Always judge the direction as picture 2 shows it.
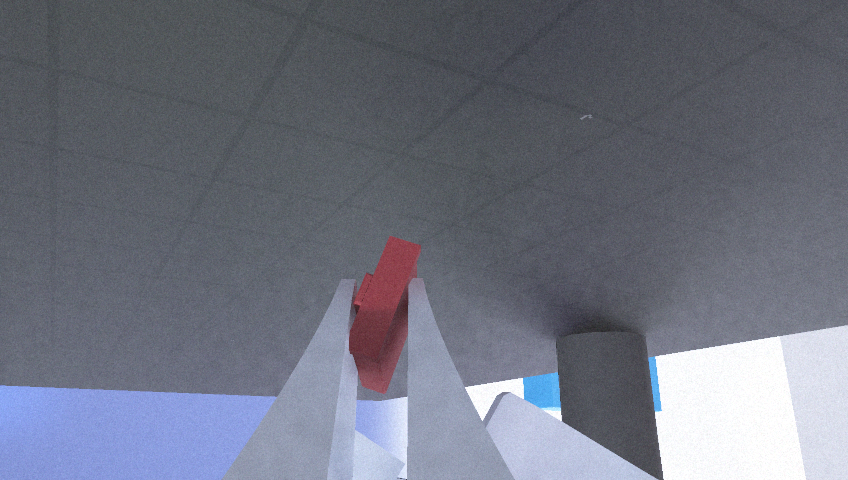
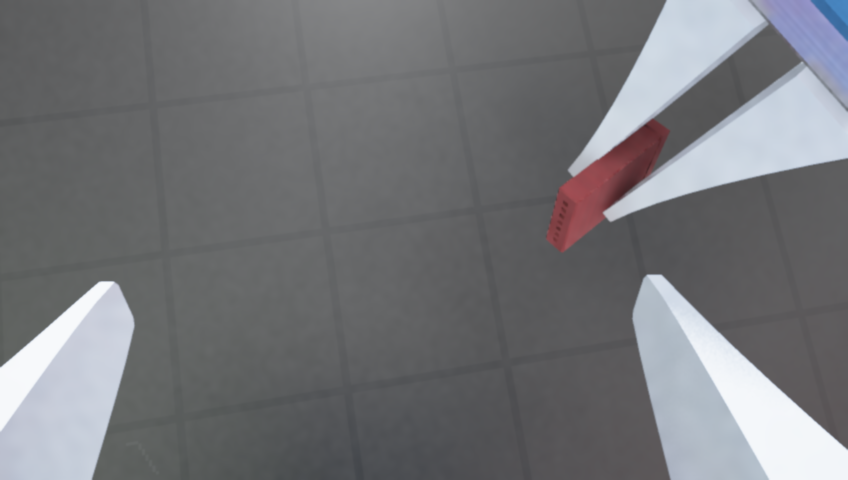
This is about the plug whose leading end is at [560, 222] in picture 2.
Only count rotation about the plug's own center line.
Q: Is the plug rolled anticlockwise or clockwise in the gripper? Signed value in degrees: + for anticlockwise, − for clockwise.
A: 20
